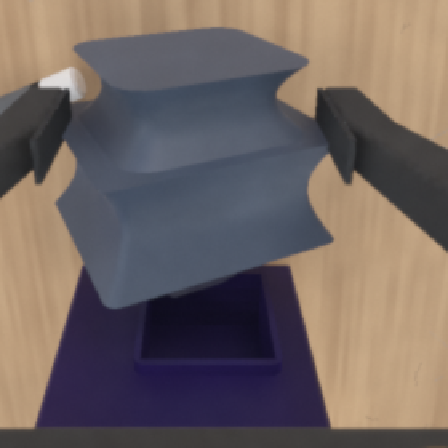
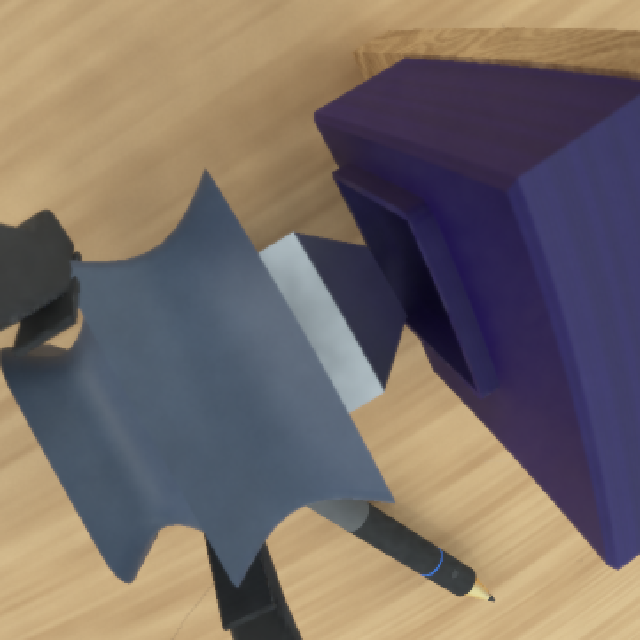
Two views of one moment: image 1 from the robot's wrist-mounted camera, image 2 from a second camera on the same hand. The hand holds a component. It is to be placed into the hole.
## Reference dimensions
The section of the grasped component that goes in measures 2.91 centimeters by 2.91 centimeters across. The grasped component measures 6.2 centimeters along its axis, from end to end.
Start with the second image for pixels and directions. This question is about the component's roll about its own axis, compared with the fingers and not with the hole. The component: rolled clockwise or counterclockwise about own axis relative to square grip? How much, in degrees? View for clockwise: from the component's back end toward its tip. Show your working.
Across its tip, its midline runs from (361, 250) to (399, 316)
Square in the fingers, that would run from (365, 251) to (394, 313)
So it's rolled about 25° counterclockwise
Answer: counterclockwise, 25°
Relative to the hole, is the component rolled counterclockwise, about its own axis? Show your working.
Across its tip, its midline runs from (361, 250) to (399, 316)
Matched to the hole, that would run from (365, 251) to (394, 313)
So it's rolled about 25° counterclockwise
Answer: yes
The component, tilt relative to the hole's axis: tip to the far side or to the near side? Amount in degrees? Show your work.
If it were straight, the component would be seen about 80° from end-on
It's seen about 80° from end-on
Its back end leans 80 - 80 = 0°
Answer: 0°
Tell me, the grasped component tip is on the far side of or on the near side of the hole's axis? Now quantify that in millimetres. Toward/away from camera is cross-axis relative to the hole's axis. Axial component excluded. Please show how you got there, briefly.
The second image: tip at (380, 283), hole at (405, 278)
The first image: tip at (187, 275), hole at (206, 312)
Let g be the gap along the axis, d the offset away from the second image's camera, and s the offset downward in the second image
s ≈ -1.5 mm
In the second image it looks 4.2 mm out along the axis: 0.98 g + 0.21 d = 4.2
In the first image it looks -5.3 mm across the axis (right is positive): -0.49 d - 0.87 s = -5.3
Solving: g = 1.4 mm, d = 13.5 mm
Answer: far side, 13.5 mm
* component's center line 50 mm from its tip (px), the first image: (186, 100)
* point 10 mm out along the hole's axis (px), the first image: (206, 279)
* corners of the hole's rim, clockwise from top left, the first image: (149, 273), (261, 273), (276, 359), (140, 359)
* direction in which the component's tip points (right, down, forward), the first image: [0.00, 0.93, 0.37]
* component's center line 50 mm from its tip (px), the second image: (140, 423)
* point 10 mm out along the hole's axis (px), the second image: (353, 311)
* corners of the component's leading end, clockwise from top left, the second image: (356, 254), (367, 246), (407, 315), (392, 316)
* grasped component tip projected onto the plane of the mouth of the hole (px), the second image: (387, 279)
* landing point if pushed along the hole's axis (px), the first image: (187, 279)
